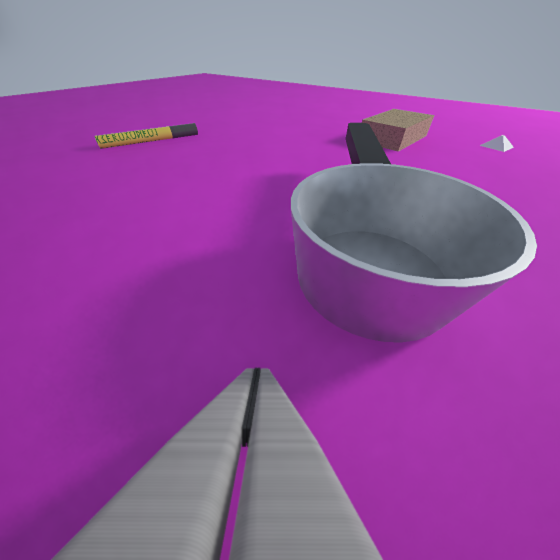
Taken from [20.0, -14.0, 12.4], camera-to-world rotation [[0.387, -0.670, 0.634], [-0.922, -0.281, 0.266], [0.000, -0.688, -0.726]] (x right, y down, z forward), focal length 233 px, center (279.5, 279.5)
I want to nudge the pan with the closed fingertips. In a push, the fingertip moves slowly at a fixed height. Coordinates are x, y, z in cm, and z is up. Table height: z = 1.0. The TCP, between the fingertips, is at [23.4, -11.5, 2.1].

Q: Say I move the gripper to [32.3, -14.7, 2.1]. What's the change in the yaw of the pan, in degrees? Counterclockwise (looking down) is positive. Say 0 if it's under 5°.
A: 0

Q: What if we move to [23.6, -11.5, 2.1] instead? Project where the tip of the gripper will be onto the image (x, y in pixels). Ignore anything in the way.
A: [260, 368]
